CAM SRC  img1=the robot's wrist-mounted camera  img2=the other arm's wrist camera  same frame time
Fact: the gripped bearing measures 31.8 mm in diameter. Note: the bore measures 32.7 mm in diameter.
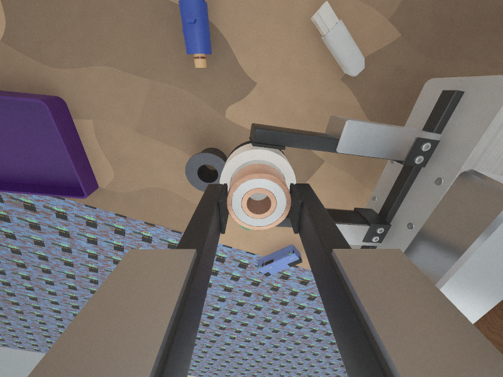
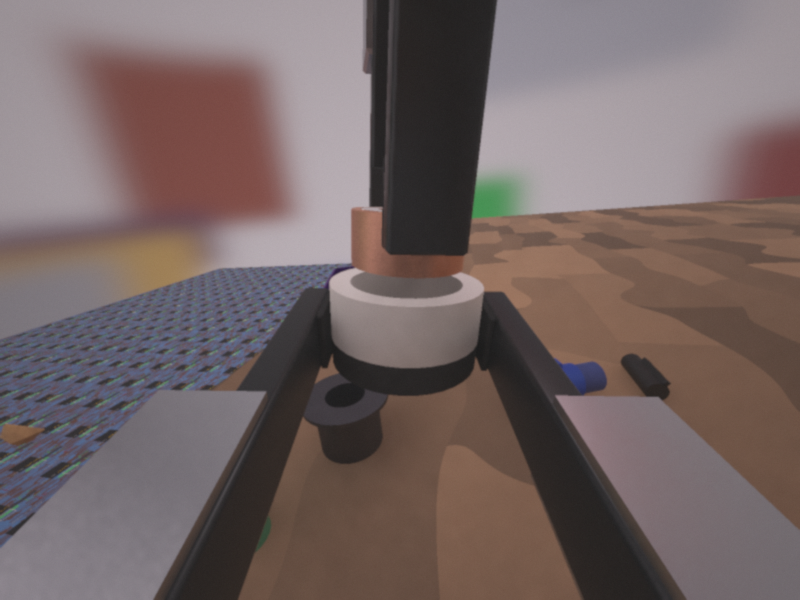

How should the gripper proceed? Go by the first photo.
It's lined up and straight, so push it straight in.

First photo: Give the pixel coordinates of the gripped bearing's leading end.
(258, 190)

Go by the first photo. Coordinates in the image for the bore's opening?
(257, 186)

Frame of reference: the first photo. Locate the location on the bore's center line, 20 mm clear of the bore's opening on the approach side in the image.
(258, 204)

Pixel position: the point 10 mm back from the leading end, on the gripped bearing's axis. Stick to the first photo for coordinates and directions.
(258, 199)

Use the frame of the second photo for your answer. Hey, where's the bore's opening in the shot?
(406, 280)

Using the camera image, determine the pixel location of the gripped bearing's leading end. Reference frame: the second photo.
(407, 263)

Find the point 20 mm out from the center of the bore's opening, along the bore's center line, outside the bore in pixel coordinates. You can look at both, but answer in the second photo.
(409, 210)

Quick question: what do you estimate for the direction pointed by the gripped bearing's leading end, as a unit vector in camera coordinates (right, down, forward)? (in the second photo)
[-0.05, 0.95, 0.32]

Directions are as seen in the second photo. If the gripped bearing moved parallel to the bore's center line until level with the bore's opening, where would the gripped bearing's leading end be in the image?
(406, 280)

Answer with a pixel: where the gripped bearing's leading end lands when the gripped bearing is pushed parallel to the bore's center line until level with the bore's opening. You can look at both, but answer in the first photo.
(257, 186)
